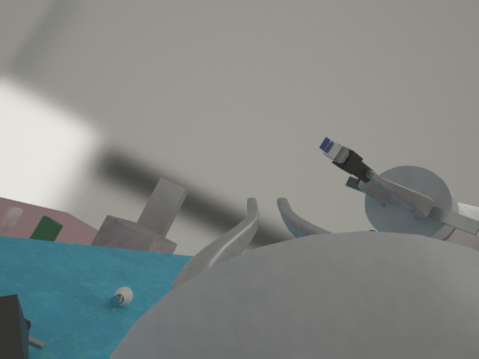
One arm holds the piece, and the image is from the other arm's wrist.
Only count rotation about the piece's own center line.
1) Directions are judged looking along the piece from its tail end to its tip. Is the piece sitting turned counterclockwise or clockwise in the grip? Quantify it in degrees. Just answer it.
counterclockwise, 10 degrees
